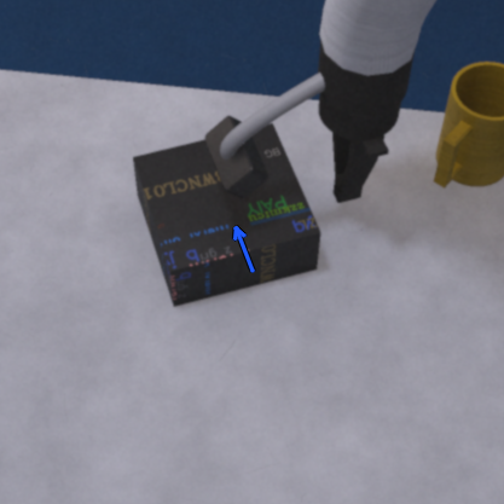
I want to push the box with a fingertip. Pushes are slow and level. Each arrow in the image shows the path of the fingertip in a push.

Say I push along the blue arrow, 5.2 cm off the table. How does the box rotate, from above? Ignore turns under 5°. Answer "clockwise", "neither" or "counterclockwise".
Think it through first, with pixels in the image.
The push goes from (252, 270) to (236, 228).
In the image, it goes mostly up.
The center of mass is at (224, 213). Projected to the push's height, it's at (224, 196).
The push's line passes through the center of mass.
Pushing up, through the center of mass, slides it with almost no turn.
Answer: neither
